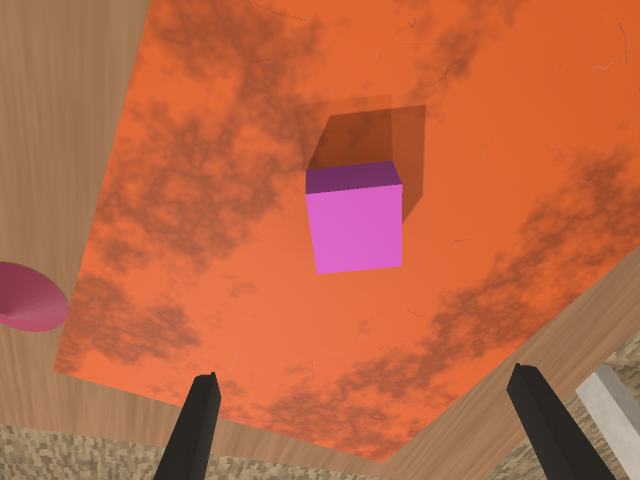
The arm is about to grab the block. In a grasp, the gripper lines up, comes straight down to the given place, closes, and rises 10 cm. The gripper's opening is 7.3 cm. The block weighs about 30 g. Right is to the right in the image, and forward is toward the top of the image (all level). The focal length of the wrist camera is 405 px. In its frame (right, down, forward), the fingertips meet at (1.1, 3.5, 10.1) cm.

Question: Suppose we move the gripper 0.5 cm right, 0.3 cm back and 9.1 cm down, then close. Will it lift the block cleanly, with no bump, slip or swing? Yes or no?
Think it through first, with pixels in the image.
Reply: Open fingertips: (271, 213) and (436, 208)
Their height above the table: 0.6 cm
Way in: clear.
The fingers overlap it by 1.7 cm from their tips.
Width at the pads: 3.7 cm
Once gripped, the pads press on it about 5° from head-on.
Weight: about 30 g
Center of mass: (354, 218), 0.1 cm horizontally from the middle of where it's gripped
The pads can hold that.
Answer: Yes
